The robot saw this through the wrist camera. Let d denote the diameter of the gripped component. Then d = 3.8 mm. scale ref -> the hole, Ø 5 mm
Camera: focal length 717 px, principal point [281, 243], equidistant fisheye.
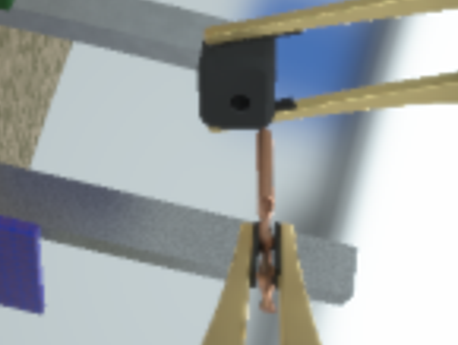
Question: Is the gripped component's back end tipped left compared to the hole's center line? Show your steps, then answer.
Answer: Leading end at [264, 133]
50 mm back along its center line: [268, 304]
If it were straight, that would be at [256, 298]
The difference has a component of 12.7 px right
At about 5.18 px/mm, that's 12.7 / 5.18 = 2.5 mm
Its back end leans asin(2.5 / 50) = 3° that way, so its leading end points left
=> no
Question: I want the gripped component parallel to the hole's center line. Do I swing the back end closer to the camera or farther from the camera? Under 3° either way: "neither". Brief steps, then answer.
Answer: If it were straight, the gripped component would be seen about 39° from end-on
It's seen about 41° from end-on
Its back end leans 41 - 39 = 2° farther from the camera, so its leading end points closer to the camera
=> neither
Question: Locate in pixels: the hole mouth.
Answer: [239, 103]
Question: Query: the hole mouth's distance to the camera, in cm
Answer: 18.3 cm
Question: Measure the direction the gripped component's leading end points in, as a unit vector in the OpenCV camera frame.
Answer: [-0.03, -0.76, 0.65]
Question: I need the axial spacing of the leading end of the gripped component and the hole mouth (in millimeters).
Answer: 12.0 mm
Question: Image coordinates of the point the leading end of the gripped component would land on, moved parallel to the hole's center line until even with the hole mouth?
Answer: [265, 103]
